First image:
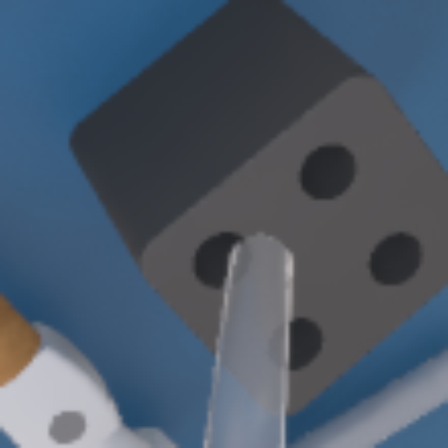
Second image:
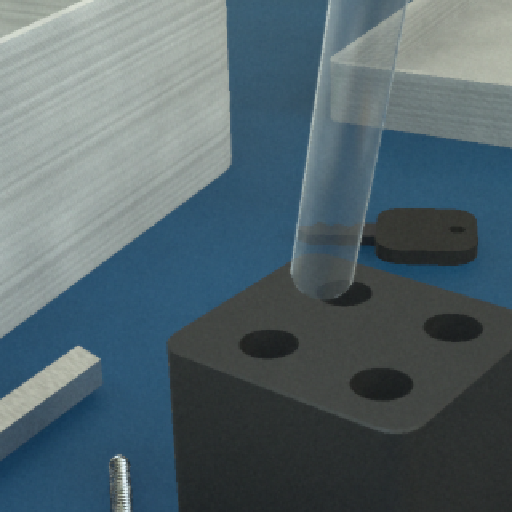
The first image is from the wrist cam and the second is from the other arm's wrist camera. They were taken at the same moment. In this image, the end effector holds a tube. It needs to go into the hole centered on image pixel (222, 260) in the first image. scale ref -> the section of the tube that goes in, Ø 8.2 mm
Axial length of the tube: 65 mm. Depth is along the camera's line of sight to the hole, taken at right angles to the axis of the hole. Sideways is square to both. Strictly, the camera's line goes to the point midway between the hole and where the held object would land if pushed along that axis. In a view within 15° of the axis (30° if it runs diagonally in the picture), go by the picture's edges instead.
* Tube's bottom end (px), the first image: x=261, y=260
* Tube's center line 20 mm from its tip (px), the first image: x=254, y=339
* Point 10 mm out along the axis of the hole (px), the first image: x=245, y=292
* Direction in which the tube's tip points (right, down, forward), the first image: [0.00, -0.32, 0.95]
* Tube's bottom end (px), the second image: x=321, y=278
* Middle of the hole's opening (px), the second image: x=381, y=383
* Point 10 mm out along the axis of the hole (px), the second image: x=383, y=320
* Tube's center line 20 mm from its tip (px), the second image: x=340, y=165
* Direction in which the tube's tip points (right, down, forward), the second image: [-0.07, 0.63, 0.78]
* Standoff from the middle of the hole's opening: 18.3 mm
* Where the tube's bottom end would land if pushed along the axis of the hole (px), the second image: x=321, y=397
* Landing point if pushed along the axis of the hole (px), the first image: x=218, y=203
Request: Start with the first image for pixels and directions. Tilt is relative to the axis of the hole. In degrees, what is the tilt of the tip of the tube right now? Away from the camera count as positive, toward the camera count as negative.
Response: +12°
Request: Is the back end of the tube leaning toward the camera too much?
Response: Yes
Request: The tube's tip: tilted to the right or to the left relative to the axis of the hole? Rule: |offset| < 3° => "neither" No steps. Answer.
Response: Right
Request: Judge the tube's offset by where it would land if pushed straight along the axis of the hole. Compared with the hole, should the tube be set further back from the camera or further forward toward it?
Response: Further back
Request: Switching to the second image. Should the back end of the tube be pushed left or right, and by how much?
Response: Left, 7°
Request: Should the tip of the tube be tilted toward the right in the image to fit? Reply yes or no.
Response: yes
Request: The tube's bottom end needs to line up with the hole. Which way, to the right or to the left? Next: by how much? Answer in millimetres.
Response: Right, 8.2 mm
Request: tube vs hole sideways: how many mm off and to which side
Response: 8.2 mm, left
